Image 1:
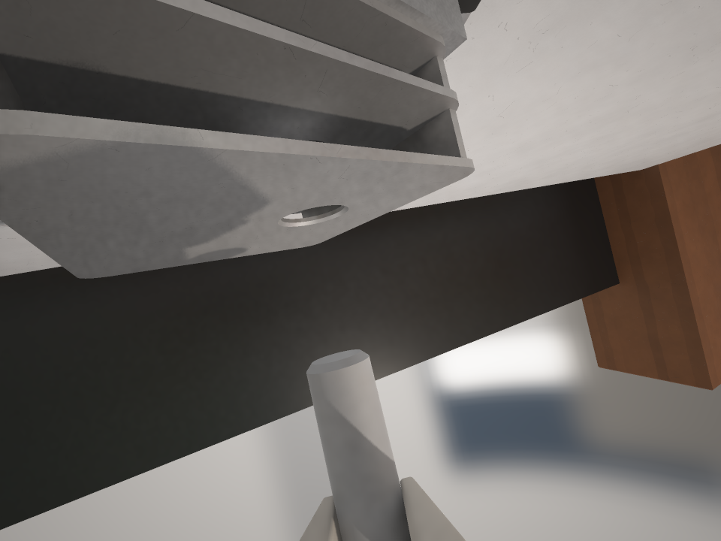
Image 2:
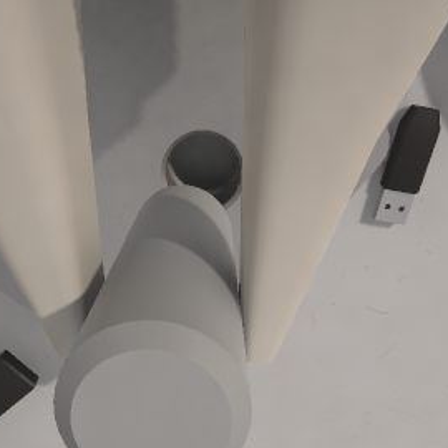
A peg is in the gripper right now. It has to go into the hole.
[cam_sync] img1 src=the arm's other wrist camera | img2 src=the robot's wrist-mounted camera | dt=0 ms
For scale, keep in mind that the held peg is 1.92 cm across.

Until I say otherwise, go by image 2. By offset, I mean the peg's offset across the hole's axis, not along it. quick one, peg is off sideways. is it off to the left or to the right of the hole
to the left

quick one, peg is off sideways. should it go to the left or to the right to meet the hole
to the right

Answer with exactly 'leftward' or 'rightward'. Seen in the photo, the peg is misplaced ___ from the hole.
leftward

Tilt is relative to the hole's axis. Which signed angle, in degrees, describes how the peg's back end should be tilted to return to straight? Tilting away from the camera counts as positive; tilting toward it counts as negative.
+7°

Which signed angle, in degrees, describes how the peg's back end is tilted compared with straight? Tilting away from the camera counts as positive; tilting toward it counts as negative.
-7°
